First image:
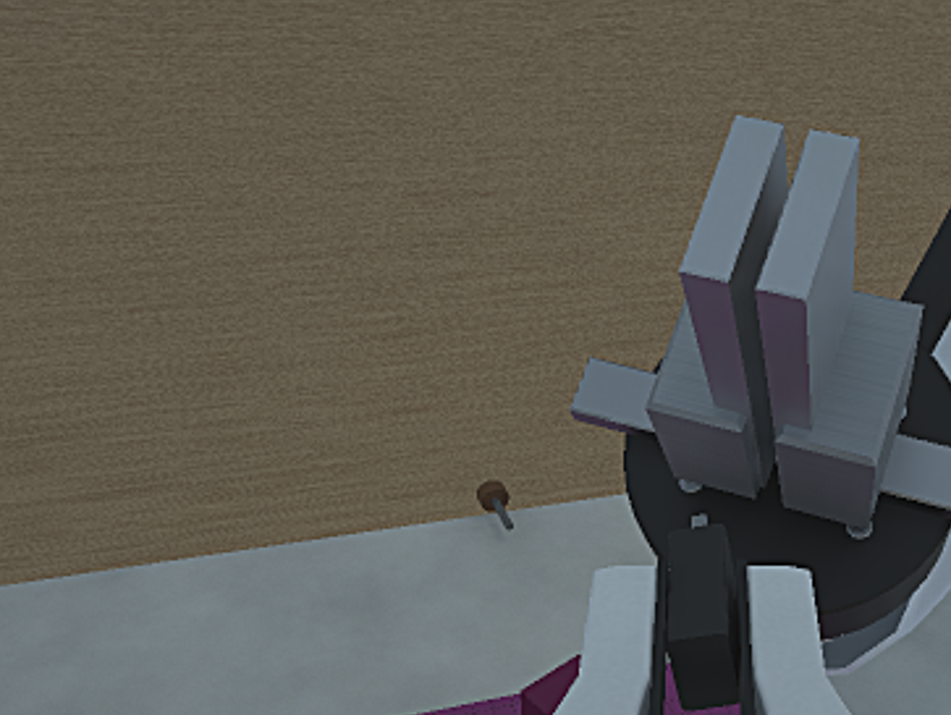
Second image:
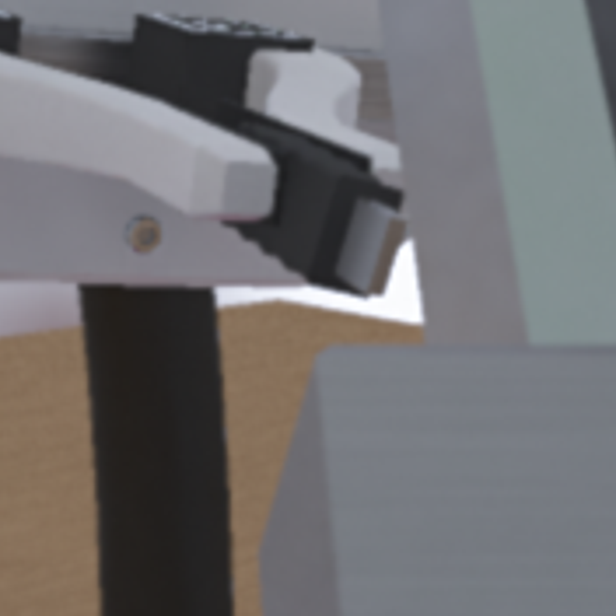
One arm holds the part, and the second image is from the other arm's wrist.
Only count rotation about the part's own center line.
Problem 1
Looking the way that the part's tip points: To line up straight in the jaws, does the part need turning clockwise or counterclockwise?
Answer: Clockwise
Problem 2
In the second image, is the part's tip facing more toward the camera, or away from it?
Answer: Toward
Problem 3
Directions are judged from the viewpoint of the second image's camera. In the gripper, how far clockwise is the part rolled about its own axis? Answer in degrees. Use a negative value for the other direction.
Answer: 10.4
